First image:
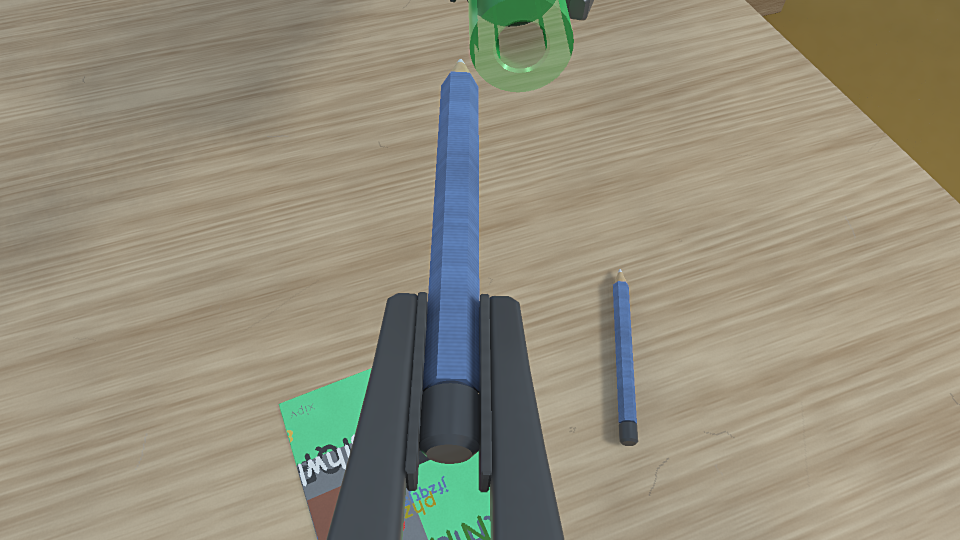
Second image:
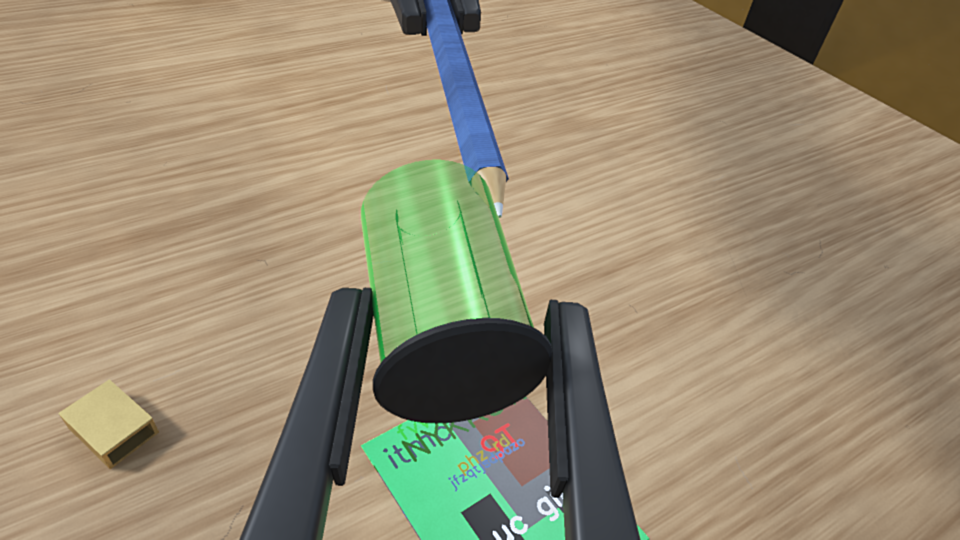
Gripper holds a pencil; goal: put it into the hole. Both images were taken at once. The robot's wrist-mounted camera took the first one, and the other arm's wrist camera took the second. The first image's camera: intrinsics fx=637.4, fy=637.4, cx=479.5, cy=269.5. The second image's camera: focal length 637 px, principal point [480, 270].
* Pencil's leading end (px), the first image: [460, 60]
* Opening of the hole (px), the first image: [521, 47]
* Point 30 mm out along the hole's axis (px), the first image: [532, 130]
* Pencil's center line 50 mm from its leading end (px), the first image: [456, 219]
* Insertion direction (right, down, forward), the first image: [-0.03, -0.76, 0.65]
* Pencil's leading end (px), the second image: [499, 216]
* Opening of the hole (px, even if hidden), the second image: [427, 210]
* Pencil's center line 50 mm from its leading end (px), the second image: [455, 67]
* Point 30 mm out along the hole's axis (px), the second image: [404, 108]
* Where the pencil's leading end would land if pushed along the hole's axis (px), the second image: [499, 217]
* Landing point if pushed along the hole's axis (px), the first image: [460, 60]

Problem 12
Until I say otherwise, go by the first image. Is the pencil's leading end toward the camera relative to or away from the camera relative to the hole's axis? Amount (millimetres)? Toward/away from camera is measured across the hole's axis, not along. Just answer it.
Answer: Away, 1.9 mm

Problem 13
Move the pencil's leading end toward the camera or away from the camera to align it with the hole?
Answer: Toward

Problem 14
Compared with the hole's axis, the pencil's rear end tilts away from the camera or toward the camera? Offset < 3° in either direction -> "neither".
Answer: neither

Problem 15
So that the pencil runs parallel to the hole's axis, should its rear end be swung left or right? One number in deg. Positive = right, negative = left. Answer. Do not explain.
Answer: +1

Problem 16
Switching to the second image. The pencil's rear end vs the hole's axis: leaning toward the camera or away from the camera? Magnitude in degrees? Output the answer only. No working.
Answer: Away, 1°
